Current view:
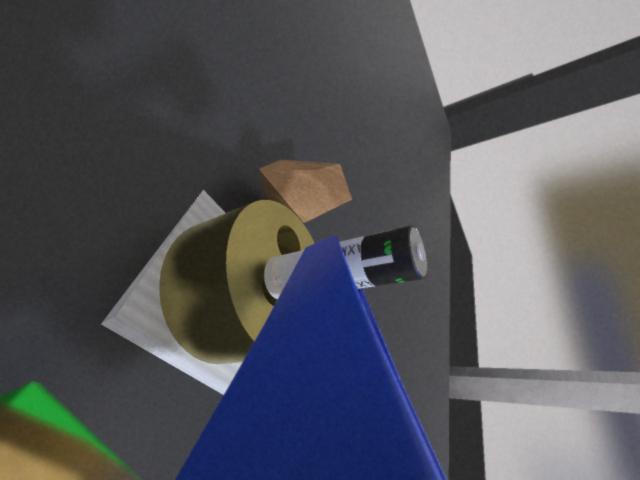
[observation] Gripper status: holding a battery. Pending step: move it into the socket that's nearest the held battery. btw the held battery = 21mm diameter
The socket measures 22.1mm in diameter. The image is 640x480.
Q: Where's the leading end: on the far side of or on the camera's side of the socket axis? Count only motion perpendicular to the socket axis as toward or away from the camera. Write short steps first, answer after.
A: Leading end at (278, 277), socket at (276, 284)
Gap along the axis ≈ 3.7 mm
Pushed straight in, it lands at (272, 279)
Its miss has a component of 2.4 px towards the camera
Scale that way ≈ 1.24 px/mm
Offset = 2.4 / 1.24 = 1.9 mm
=> camera's side

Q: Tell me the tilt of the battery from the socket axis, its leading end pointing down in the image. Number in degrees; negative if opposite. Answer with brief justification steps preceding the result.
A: Leading end at (278, 277)
50 mm back along its center line: (370, 260)
If it were straight, that would be at (372, 255)
The difference has a component of 4.6 px down in the image
At about 2.41 px/mm, that's 4.6 / 2.41 = 1.9 mm
Its tail end leans asin(1.9 / 50) = 2° that way, so its leading end points up in the image
=> -2

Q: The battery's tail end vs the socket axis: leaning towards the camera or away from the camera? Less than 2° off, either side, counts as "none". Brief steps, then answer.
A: Leading end at (278, 277)
50 mm back along its center line: (370, 260)
If it were straight, that would be at (372, 255)
The difference has a component of 2.1 px towards the camera
At about 0.83 px/mm, that's 2.1 / 0.83 = 2.5 mm
Its tail end leans asin(2.5 / 50) = 3° that way, so its leading end points away from the camera
=> towards
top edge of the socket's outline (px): (271, 263)
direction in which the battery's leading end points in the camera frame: [-0.83, 0.22, 0.51]
